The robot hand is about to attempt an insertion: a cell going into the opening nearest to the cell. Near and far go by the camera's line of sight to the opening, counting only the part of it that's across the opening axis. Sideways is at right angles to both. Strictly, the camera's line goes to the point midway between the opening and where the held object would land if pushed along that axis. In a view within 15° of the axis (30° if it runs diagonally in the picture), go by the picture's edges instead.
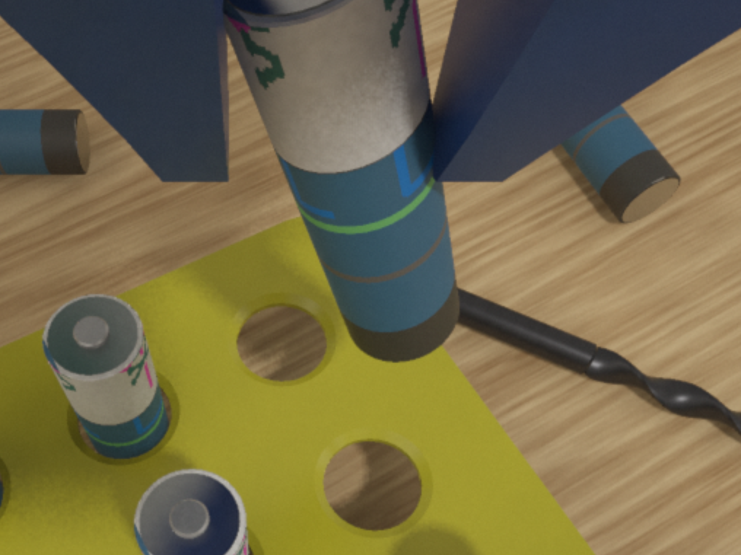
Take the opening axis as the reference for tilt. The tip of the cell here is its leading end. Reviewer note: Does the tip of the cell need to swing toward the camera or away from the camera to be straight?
The tip needs to swing 7° toward the camera.
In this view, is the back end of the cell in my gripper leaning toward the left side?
Yes
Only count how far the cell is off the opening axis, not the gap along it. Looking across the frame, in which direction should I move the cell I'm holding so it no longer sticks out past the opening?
To the right.
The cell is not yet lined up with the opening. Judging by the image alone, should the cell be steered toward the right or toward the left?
Toward the right
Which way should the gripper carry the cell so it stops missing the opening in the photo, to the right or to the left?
It should carry it to the right.
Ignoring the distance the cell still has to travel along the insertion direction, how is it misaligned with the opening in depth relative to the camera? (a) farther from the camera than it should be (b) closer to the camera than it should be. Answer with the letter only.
a
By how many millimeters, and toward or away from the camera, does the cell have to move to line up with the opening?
9.3 mm toward the camera.
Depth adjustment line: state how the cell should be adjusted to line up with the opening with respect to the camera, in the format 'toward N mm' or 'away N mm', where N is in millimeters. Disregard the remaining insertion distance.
toward 9.3 mm
